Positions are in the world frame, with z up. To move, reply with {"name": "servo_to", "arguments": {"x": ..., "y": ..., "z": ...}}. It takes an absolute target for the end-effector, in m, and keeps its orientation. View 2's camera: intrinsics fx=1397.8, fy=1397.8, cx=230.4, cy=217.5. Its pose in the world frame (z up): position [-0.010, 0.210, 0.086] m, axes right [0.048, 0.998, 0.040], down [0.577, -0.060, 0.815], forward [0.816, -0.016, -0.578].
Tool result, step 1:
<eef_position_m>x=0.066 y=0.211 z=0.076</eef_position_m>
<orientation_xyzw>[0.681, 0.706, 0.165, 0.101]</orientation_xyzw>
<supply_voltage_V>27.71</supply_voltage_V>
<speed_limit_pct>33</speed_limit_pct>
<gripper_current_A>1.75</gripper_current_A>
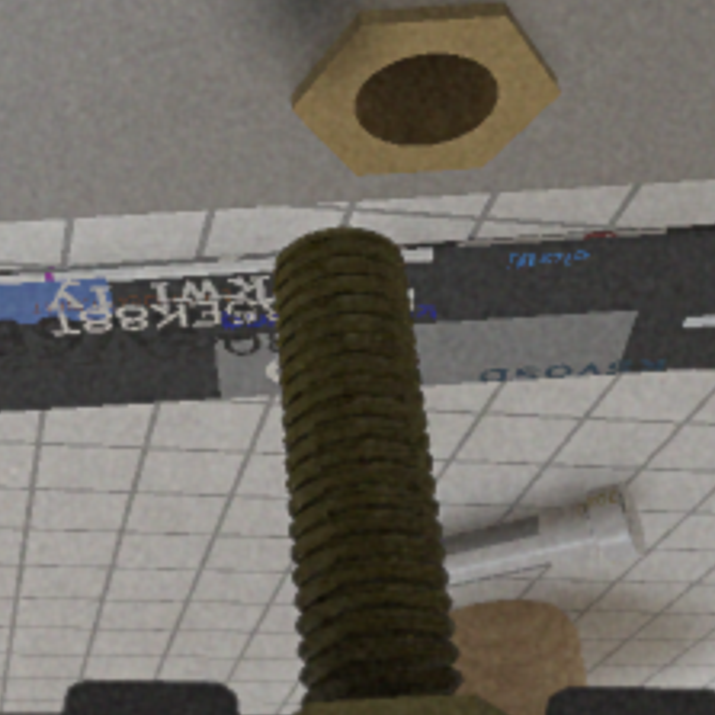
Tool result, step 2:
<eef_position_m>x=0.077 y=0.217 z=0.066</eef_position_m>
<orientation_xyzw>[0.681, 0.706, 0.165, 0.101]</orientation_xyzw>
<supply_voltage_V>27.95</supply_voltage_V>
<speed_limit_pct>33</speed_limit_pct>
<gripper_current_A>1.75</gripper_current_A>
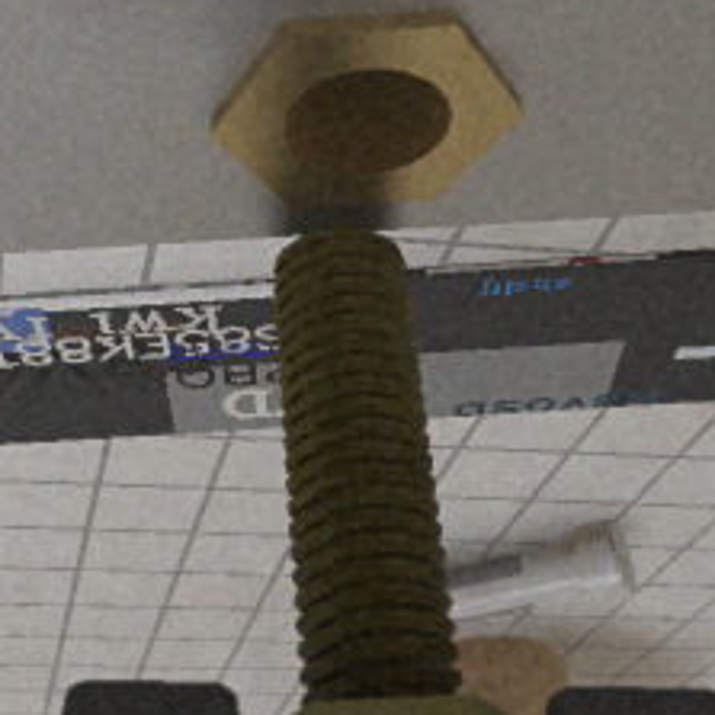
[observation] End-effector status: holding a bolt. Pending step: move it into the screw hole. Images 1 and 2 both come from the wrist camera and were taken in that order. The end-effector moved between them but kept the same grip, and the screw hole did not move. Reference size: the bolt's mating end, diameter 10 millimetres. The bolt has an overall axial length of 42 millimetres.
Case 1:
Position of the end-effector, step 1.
x=0.066 y=0.211 z=0.076
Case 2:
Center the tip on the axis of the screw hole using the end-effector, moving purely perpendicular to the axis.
{"name": "servo_to", "arguments": {"x": 0.061, "y": 0.219, "z": 0.066}}
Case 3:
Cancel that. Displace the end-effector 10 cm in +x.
{"name": "servo_to", "arguments": {"x": 0.177, "y": 0.217, "z": 0.066}}
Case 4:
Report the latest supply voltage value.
27.95 V
